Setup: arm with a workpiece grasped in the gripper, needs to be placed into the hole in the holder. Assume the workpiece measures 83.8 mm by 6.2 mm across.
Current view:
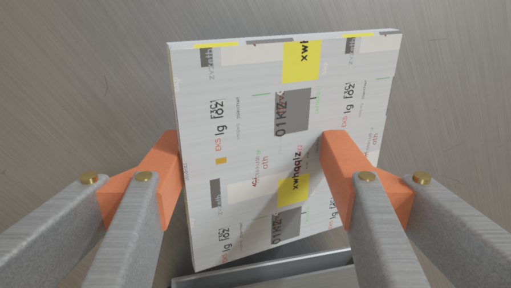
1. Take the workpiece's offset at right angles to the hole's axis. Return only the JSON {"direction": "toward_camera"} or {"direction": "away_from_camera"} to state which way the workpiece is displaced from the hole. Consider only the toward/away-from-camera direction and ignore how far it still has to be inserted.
{"direction": "away_from_camera"}

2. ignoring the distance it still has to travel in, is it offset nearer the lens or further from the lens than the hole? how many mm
further from the lens, 7.8 mm

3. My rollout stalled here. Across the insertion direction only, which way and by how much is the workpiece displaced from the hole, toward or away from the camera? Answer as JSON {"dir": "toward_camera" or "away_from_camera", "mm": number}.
{"dir": "away_from_camera", "mm": 7.8}

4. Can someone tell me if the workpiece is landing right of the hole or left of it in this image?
It's landing right of it.

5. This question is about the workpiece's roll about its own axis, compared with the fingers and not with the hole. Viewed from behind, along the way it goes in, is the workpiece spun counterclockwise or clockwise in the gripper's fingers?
counterclockwise

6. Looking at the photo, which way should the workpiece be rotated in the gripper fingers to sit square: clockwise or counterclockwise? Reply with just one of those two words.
clockwise

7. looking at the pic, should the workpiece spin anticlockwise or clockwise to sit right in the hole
clockwise

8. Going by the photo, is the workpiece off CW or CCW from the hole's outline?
It's off 10° CCW.

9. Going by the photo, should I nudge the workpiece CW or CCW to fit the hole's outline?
Nudge it 10° CW.
